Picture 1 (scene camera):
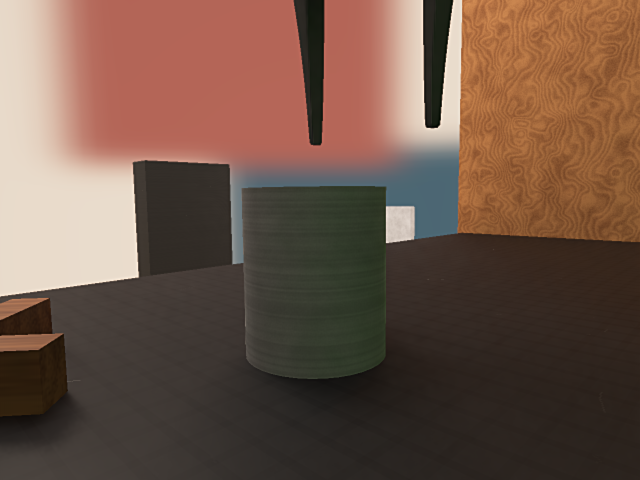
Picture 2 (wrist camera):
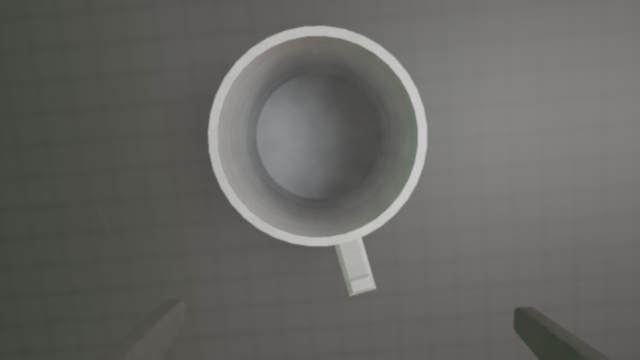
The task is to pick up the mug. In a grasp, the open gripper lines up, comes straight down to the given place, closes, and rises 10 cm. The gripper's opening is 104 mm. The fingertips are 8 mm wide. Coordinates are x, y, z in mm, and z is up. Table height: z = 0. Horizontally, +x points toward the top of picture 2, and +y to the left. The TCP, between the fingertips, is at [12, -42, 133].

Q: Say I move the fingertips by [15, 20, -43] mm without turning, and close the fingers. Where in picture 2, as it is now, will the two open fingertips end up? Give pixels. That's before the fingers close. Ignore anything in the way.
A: [170, 231] and [420, 236]

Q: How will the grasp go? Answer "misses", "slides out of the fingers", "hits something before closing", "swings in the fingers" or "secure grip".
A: slides out of the fingers
